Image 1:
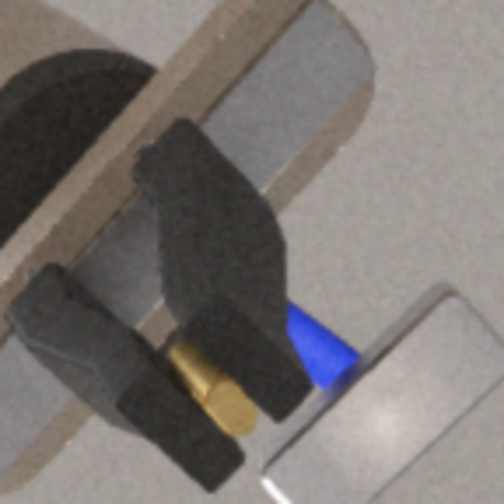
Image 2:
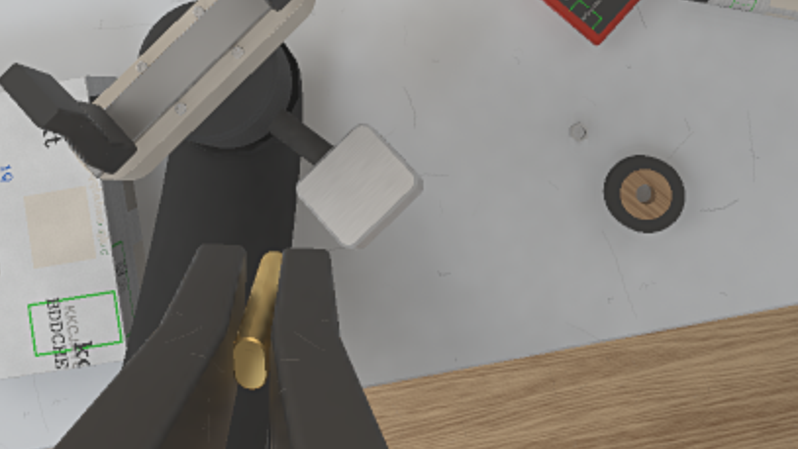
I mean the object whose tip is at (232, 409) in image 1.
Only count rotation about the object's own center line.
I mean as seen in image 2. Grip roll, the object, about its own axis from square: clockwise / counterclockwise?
counterclockwise

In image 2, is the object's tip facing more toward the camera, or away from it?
away

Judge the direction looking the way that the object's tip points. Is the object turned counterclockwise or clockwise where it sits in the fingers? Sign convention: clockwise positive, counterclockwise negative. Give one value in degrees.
-5
